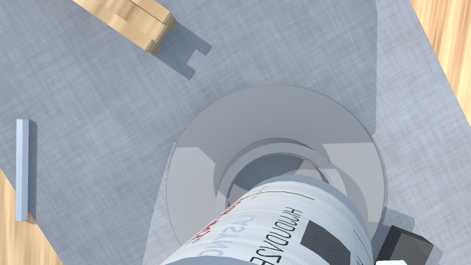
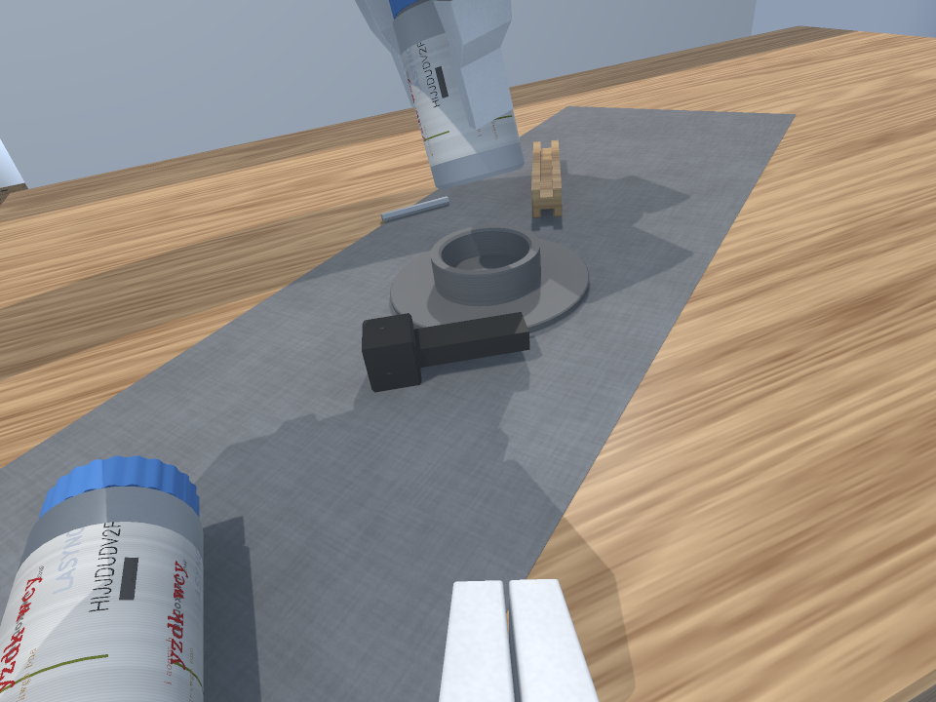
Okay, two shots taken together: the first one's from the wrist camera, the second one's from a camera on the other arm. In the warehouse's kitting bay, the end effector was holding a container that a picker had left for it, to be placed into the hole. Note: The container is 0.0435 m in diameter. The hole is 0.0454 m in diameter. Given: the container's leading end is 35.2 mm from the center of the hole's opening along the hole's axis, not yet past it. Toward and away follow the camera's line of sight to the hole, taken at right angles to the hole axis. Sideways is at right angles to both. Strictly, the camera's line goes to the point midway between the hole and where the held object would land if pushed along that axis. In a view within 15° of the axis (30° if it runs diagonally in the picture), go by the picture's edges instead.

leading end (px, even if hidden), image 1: x=297, y=240
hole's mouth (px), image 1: x=281, y=208
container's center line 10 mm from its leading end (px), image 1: x=291, y=254
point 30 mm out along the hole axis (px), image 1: x=294, y=238
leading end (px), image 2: x=480, y=179
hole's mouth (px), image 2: x=484, y=247
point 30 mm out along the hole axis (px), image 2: x=479, y=190
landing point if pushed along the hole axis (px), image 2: x=487, y=246
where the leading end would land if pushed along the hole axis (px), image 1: x=281, y=204
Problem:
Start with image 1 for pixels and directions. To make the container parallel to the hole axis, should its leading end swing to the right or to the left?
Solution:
left
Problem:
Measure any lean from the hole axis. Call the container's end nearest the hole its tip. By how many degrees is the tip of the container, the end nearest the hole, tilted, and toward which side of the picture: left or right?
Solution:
18° to the right
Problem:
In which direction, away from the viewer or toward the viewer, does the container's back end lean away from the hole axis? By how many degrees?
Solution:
toward, 9°
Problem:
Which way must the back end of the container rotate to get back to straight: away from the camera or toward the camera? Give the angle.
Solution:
Away from the camera, 9°
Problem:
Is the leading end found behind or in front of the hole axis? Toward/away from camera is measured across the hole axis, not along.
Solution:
in front
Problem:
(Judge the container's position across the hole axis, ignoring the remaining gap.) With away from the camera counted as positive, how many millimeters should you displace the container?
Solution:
1.6 mm
